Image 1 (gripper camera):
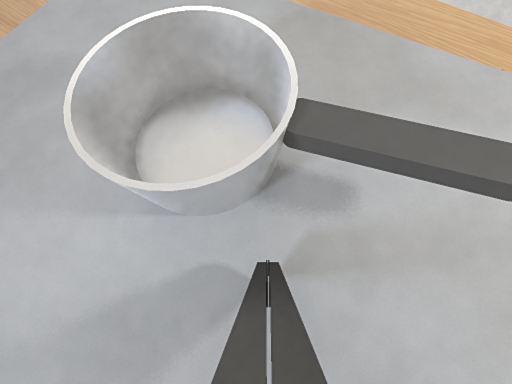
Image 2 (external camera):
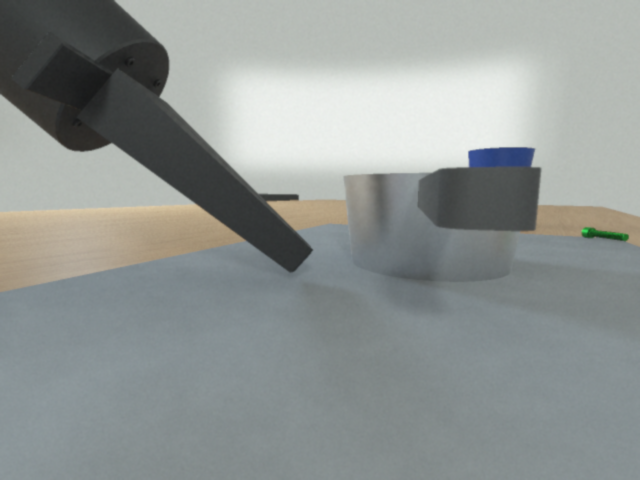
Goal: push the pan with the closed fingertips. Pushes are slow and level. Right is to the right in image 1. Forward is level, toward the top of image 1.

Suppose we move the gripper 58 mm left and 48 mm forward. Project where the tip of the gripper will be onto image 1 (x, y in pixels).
[174, 194]

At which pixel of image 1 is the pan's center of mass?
[209, 128]

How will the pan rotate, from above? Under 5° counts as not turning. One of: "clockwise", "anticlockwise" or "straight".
clockwise
